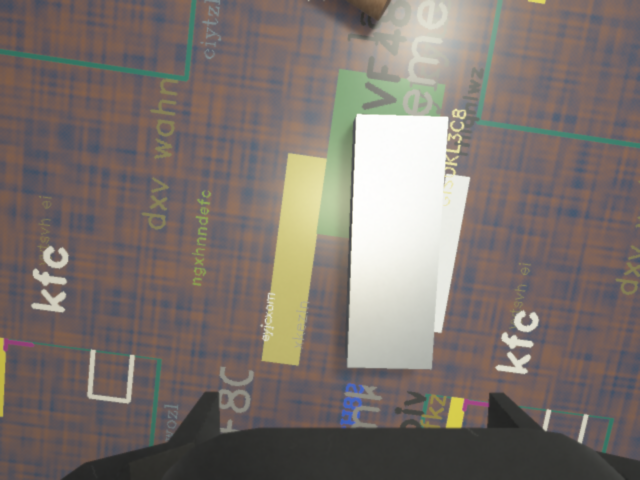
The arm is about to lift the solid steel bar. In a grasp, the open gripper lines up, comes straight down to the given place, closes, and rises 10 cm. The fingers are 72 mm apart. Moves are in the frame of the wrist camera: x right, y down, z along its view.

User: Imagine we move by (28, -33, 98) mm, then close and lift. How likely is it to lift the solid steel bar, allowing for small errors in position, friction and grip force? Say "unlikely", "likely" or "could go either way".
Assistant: likely
